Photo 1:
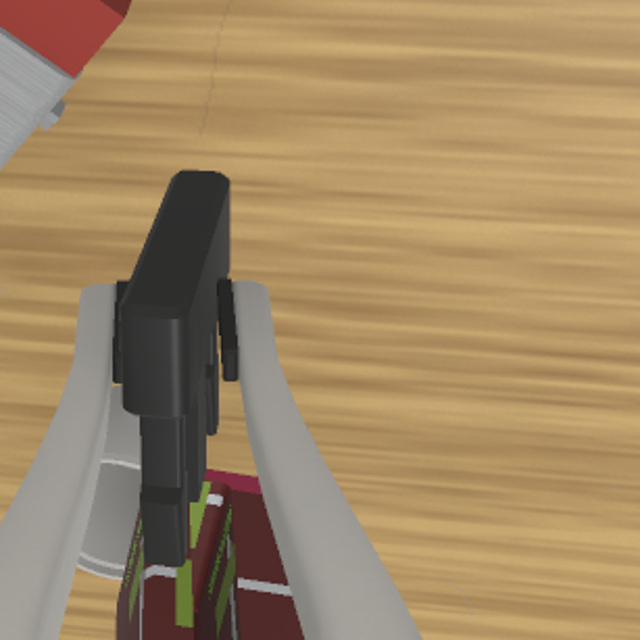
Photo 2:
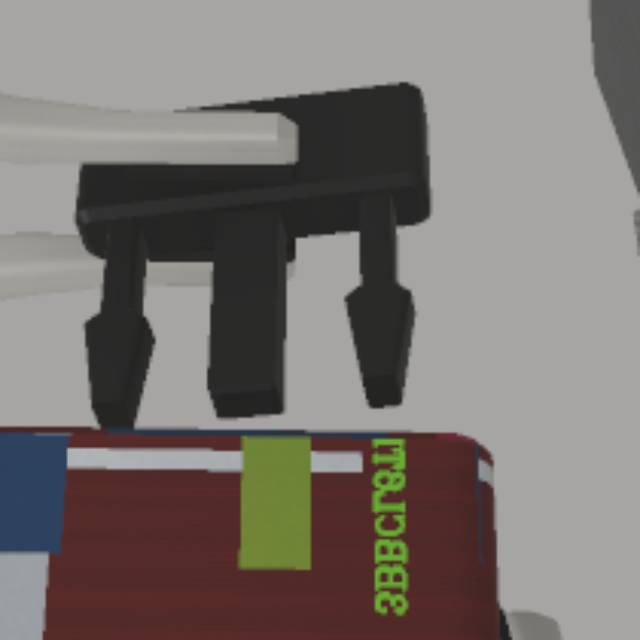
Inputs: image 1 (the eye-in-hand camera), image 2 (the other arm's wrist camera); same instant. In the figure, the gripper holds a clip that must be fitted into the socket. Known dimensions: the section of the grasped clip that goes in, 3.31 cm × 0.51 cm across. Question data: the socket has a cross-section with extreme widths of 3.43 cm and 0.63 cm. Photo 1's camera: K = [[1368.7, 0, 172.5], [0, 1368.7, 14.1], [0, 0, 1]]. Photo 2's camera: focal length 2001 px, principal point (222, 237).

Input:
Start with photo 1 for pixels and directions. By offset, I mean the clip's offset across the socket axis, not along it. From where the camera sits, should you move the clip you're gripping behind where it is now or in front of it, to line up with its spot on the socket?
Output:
Behind
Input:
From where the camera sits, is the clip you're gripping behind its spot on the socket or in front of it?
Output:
In front
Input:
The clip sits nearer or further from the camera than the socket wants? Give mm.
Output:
Nearer, 1.9 mm.
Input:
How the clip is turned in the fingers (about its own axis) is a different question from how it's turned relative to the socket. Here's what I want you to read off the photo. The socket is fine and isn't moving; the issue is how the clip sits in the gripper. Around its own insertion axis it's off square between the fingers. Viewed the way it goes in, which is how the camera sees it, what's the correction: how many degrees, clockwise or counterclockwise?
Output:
11 degrees counterclockwise
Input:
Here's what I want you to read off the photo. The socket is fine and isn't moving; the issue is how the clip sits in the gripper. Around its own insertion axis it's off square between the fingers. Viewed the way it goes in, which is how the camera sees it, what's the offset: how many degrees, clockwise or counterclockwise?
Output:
11 degrees clockwise
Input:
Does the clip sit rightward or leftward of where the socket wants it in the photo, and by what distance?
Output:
Leftward, 6.4 mm
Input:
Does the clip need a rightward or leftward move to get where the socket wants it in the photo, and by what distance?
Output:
Rightward, 6.4 mm
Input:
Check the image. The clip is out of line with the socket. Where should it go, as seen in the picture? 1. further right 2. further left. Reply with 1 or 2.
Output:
1
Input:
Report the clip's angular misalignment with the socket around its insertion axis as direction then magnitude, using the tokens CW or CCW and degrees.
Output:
CW 11
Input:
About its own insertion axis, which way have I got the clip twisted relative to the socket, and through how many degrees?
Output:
Clockwise, through 11 degrees.
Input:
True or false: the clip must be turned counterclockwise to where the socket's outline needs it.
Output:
True
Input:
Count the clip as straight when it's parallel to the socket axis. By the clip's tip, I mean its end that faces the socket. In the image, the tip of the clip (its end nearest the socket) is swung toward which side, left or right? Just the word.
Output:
right
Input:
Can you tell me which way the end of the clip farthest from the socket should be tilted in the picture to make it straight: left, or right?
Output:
Right
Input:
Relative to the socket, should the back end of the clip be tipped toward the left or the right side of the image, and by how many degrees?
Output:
Toward the right side, 12 degrees
